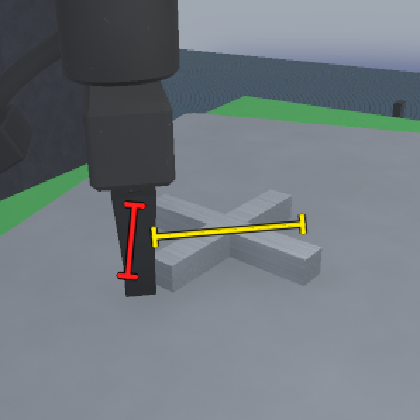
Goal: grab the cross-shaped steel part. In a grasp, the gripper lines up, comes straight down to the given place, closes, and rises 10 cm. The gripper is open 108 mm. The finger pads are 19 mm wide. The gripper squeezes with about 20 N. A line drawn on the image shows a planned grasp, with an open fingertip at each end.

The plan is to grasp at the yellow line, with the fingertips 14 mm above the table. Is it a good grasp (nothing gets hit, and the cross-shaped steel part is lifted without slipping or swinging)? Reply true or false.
true
